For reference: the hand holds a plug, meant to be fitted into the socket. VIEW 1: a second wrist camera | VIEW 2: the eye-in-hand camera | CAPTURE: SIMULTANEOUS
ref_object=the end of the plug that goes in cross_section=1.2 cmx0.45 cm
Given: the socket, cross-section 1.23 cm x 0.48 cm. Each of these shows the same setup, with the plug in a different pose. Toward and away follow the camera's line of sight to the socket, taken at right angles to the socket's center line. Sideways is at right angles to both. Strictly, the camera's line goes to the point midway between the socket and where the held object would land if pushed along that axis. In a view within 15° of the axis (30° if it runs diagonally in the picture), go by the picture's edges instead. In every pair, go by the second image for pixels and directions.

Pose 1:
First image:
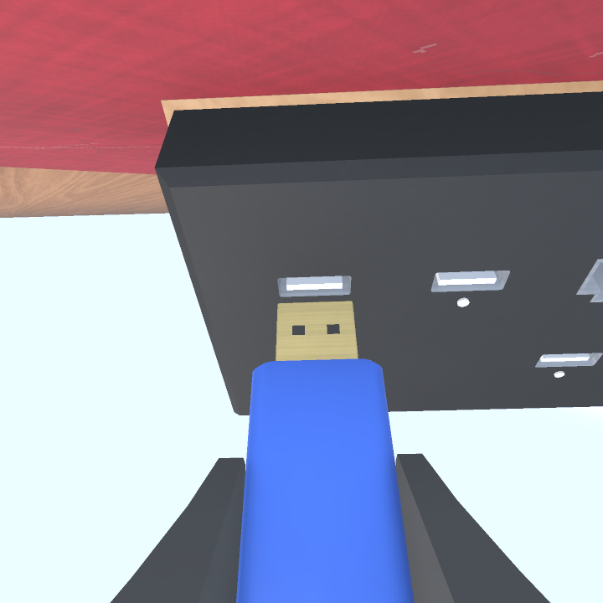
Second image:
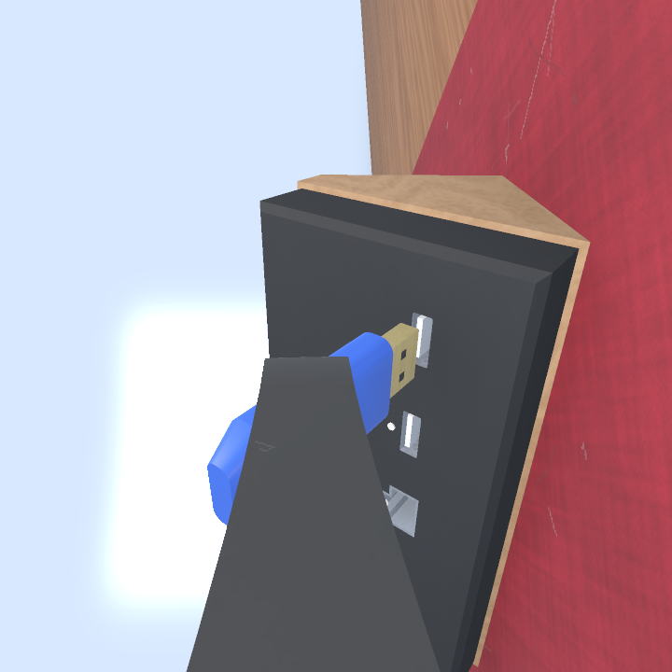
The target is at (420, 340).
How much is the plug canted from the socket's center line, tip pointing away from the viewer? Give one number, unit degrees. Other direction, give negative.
0

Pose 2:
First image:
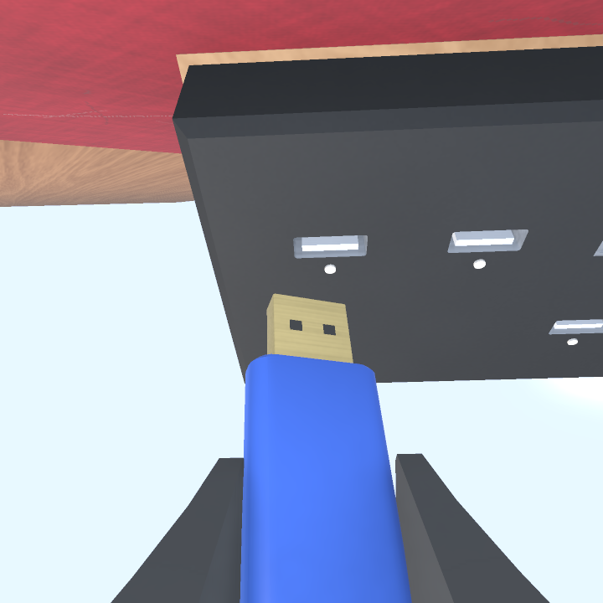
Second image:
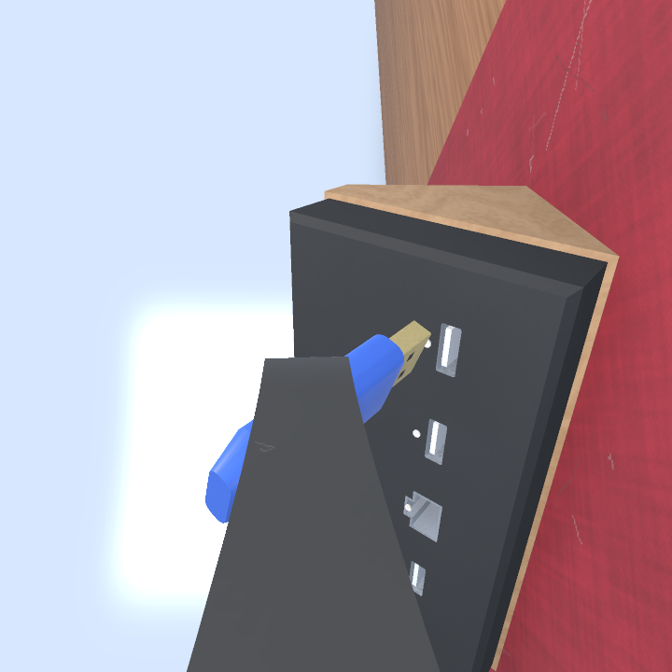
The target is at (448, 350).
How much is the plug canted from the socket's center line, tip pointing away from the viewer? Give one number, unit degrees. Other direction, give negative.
-3

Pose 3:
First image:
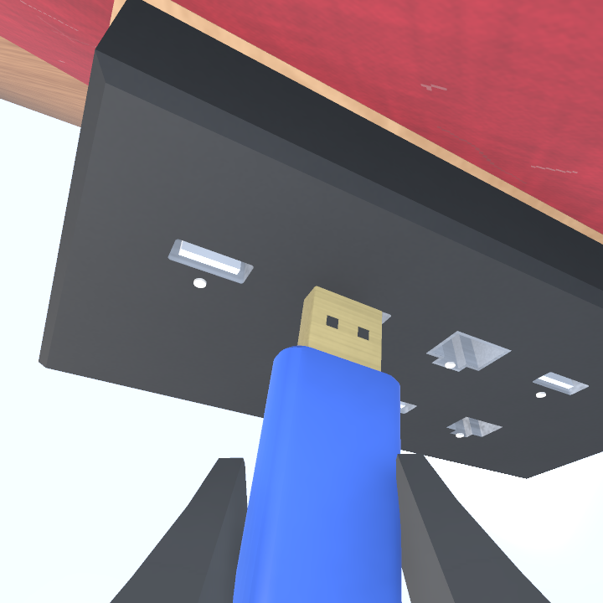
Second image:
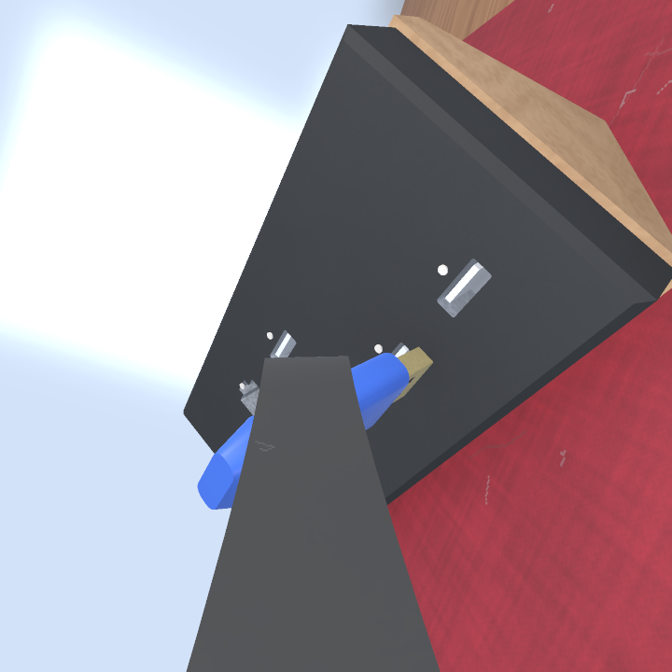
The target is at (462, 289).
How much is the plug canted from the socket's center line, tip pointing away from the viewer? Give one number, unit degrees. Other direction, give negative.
4

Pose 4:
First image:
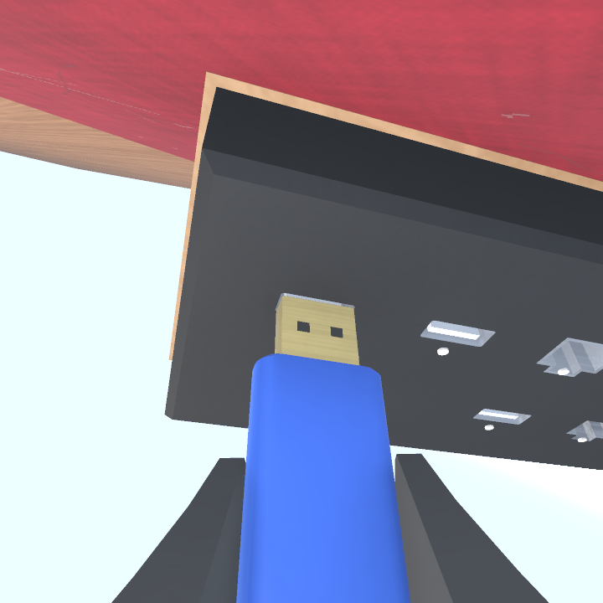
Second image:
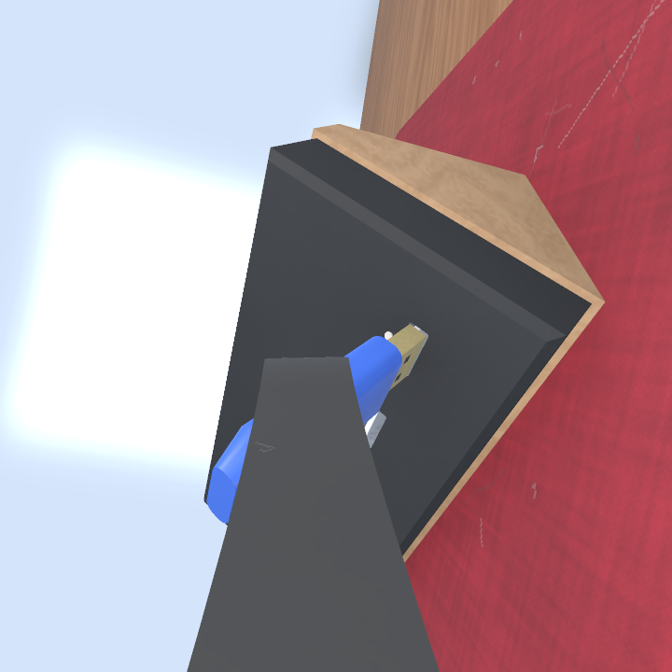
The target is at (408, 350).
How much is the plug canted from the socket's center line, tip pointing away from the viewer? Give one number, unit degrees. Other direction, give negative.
0

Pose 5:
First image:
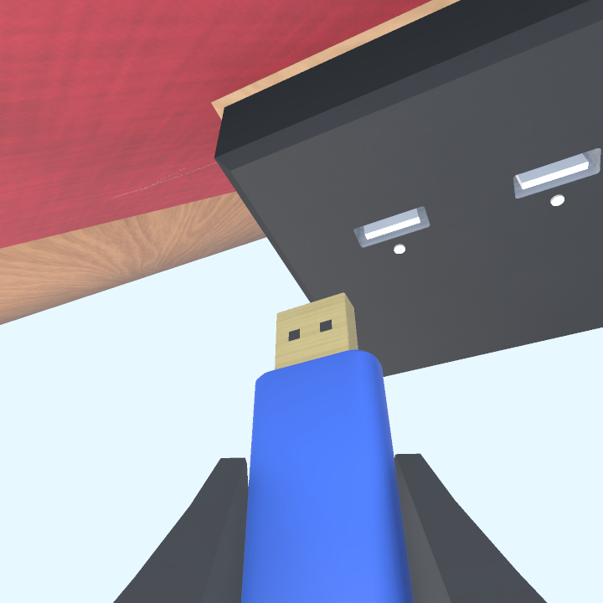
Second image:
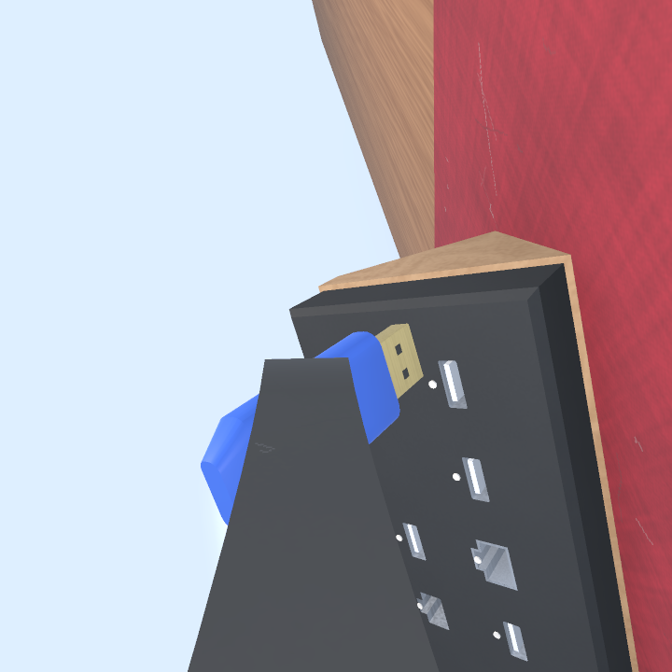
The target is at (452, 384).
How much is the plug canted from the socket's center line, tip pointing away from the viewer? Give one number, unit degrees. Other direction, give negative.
0
